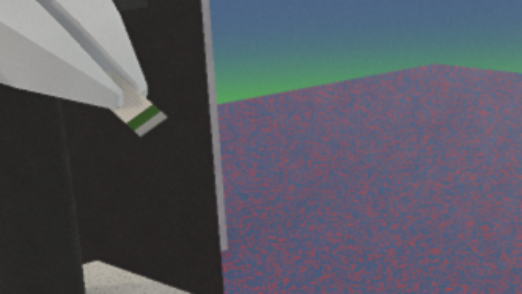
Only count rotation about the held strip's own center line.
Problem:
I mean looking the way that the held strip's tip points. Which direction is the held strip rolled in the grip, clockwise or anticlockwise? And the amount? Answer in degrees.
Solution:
30° clockwise
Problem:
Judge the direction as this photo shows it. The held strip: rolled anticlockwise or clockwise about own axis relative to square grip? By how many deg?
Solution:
30° anticlockwise
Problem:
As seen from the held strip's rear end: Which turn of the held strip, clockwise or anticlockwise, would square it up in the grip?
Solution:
Anticlockwise
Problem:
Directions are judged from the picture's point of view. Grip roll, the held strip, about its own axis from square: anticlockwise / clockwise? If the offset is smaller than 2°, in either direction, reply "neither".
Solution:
Anticlockwise
